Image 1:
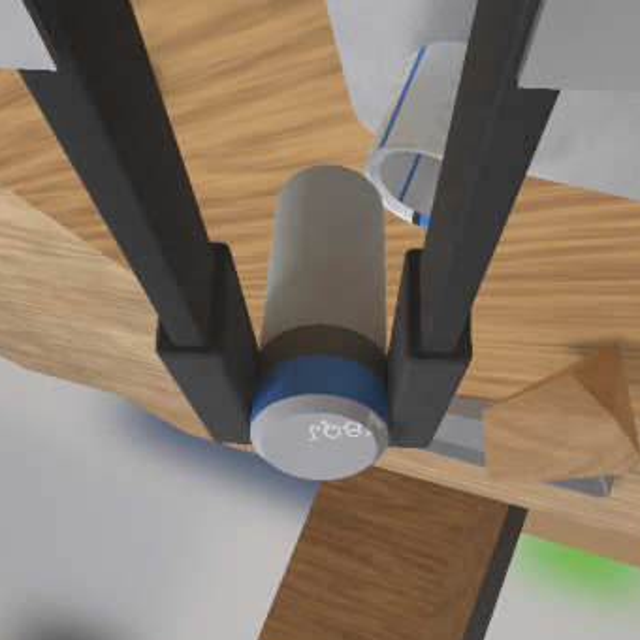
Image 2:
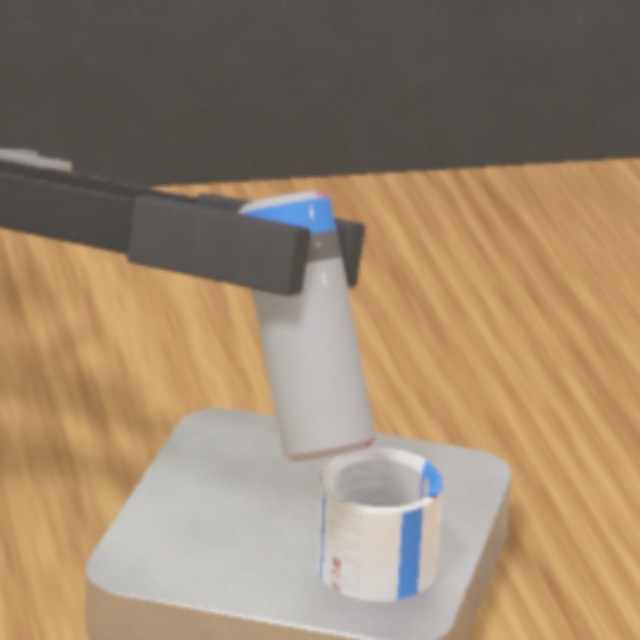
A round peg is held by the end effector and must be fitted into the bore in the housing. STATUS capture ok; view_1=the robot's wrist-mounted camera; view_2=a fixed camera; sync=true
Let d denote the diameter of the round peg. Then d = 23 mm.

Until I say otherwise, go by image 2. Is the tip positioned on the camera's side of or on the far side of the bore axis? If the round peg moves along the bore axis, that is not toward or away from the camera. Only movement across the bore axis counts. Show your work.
Image 2: tip at (331, 454), bore at (381, 478)
Image 1: tip at (330, 207), bore at (426, 193)
Let g be the gap along the axis, d the offset away from image 2's camera, and s the offset to the right in image 2
s ≈ -12.6 mm
In image 2 it looks 5.2 mm out along the axis: 0.85 g + 0.52 d + 0.01 s = 5.2
In image 1 it looks -17.8 mm across the axis (right is positive): 0.86 d + 0.51 s = -17.8
Solving: g = 14.4 mm, d = -13.2 mm
So: Camera's side
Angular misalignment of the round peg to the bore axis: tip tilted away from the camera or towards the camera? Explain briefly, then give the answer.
If it were straight, the round peg would be seen about 59° from end-on
It's seen about 88° from end-on
Its tail end leans 88 - 59 = 29° away from the camera, so its tip points towards the camera
So: Towards
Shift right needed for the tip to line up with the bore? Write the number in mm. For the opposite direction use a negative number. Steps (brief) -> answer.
Tip at (331, 454), bore at (381, 478)
Gap along the axis ≈ 14.3 mm
Pushed straight in, it lands at (329, 504)
Its miss has a component of 50.9 px left
Scale that way ≈ 4.04 px/mm
Offset = 50.9 / 4.04 = 12.6 mm
So: 12.6
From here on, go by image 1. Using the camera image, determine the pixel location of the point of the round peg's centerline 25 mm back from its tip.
(326, 288)
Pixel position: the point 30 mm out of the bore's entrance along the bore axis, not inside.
(378, 311)
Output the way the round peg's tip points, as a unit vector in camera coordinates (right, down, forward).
[0.00, -0.82, 0.57]
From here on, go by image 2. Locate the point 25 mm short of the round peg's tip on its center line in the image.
(311, 353)
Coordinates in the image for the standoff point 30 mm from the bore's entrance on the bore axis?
(387, 374)
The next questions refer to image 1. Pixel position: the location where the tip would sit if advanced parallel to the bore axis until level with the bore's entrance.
(354, 151)
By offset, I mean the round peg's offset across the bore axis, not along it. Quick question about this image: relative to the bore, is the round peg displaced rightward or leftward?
It's displaced leftward.
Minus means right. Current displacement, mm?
18.0 mm
